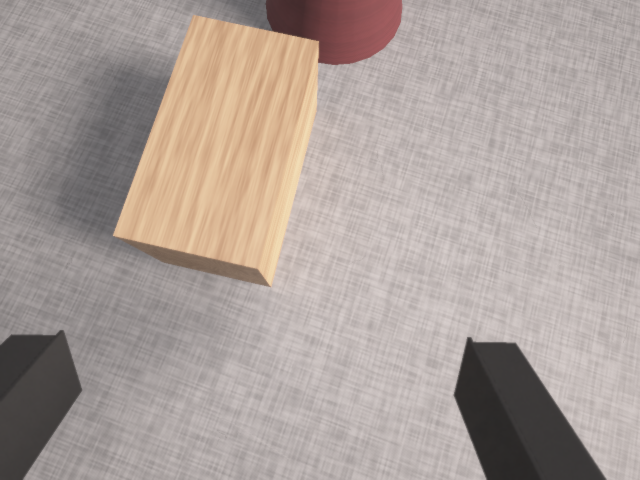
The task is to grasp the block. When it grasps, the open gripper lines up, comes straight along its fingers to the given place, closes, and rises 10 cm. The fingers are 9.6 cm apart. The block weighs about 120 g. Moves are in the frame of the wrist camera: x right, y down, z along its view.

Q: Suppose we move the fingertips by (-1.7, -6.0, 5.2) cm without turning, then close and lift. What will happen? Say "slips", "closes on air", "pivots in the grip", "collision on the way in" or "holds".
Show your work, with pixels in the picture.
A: Open fingertips: (113, 158) and (368, 165)
Their height above the table: 3.2 cm
Way in: clear.
The fingers overlap it by 2.7 cm from their tips.
Width at the pads: 5.2 cm
Once gripped, the pads press on it head-on.
Weight: about 120 g
Center of mass: (234, 160)
The pads can hold that.
Answer: holds

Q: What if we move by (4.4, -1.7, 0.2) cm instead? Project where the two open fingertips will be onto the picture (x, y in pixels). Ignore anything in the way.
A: (251, 290) and (626, 296)

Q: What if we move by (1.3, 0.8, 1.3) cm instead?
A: (149, 374) and (489, 379)

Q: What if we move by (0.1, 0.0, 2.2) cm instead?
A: (121, 339) and (437, 344)

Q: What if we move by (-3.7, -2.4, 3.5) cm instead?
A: (26, 258) and (314, 264)

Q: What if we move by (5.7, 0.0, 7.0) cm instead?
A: (311, 311) and (537, 315)
